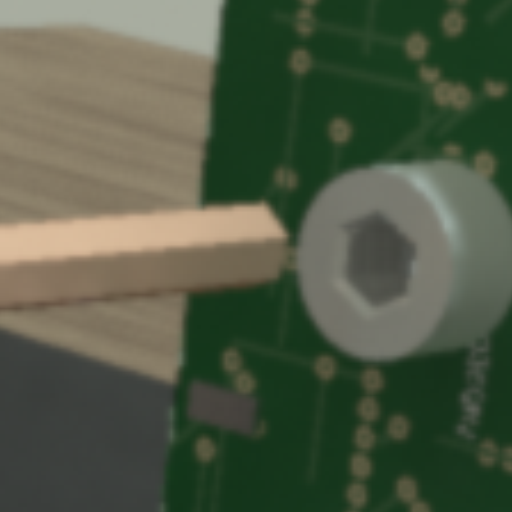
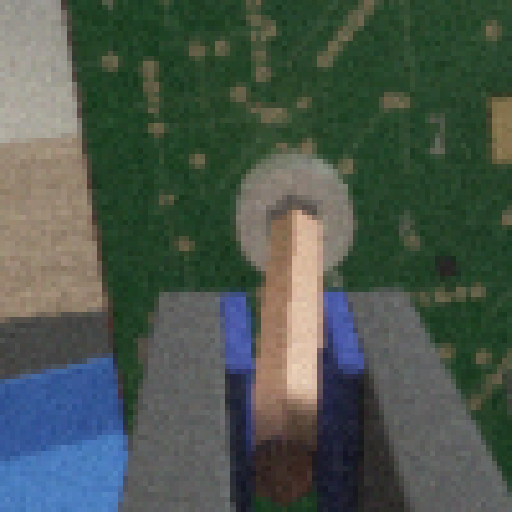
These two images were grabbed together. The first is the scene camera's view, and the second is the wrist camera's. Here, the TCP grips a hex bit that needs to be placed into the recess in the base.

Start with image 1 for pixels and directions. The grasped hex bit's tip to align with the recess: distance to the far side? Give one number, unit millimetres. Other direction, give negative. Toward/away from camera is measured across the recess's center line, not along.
0.2
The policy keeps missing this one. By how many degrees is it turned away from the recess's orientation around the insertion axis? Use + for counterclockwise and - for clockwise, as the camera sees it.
-6°
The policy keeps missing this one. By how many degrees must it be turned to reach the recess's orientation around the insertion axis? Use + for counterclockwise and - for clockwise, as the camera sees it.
6°
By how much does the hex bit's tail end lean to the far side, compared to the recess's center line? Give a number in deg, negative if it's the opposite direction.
4
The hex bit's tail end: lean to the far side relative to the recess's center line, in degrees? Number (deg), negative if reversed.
4
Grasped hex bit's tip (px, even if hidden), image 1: (259,245)
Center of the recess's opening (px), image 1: (373,264)
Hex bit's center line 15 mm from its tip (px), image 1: (131,257)
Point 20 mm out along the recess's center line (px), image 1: (223,284)
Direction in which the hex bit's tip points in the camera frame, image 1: [0.76, -0.13, 0.63]
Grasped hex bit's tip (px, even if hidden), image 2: (295,235)
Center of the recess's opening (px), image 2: (295,224)
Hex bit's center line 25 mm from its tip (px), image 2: (292,295)
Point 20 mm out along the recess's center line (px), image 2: (305,266)
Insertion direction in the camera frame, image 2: [-0.01, -0.36, 0.93]
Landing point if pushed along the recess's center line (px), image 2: (289,205)
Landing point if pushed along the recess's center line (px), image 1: (371,230)
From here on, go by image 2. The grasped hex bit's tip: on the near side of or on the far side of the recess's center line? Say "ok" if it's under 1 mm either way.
Near side
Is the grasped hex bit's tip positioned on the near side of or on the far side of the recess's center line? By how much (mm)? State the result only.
2.8 mm to the near side
